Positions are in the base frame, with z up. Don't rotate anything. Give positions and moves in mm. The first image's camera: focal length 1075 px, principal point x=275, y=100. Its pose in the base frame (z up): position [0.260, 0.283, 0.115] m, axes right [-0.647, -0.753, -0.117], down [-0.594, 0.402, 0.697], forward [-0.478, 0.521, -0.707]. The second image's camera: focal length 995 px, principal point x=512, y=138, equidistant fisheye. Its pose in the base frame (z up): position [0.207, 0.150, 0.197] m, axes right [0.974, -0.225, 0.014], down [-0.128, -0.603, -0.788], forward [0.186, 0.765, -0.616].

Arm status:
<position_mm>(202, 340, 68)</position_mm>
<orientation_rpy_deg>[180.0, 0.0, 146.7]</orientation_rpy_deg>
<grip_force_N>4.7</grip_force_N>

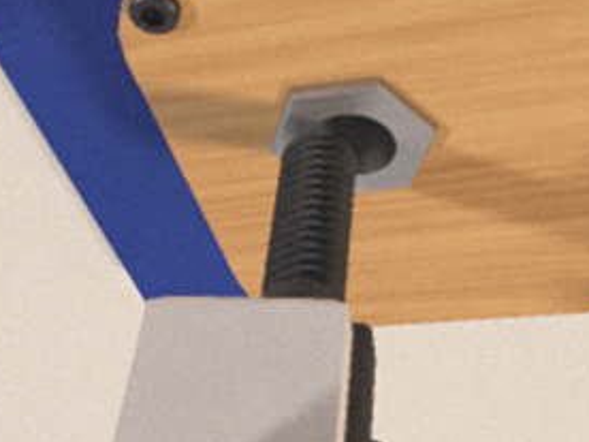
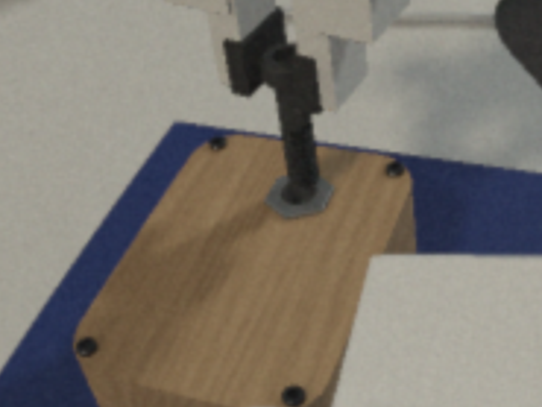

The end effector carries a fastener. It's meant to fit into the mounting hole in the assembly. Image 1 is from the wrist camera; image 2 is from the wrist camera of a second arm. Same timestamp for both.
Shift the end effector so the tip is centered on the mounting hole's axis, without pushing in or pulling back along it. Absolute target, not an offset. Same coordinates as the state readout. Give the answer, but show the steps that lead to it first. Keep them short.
Now at (202, 340, 68)
Move by (-2, -3, 0)
x: 202 - 2 = 200
y: 340 - 3 = 337
z: 68 + 0 = 68
So: (200, 337, 68)
